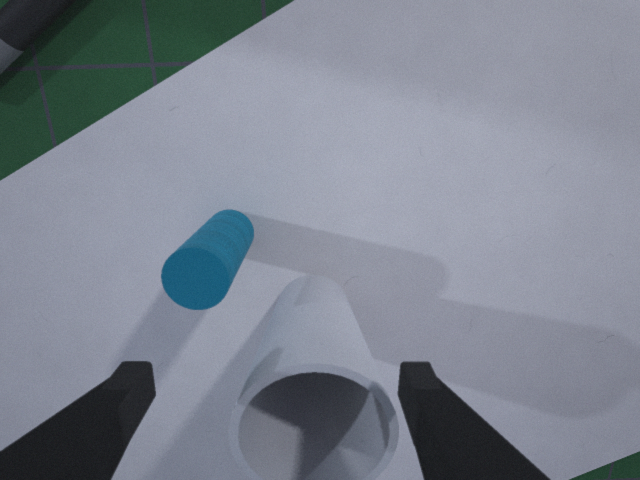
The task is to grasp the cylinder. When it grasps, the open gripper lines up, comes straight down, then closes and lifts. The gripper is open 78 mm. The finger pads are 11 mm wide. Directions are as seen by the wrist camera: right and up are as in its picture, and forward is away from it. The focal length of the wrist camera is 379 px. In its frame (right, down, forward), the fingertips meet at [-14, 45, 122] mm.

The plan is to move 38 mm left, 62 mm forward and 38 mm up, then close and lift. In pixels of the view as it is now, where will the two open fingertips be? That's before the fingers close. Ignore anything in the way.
[133, 253] and [295, 254]

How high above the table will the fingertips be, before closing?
38 mm

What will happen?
It's held firmly, and lifts cleanly.

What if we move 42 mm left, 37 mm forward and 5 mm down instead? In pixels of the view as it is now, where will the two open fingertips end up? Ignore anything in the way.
[92, 357] and [280, 357]

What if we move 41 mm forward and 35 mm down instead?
[197, 424] and [378, 424]

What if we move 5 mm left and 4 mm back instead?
[134, 383] and [386, 383]

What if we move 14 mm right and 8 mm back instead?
[191, 389] and [451, 388]
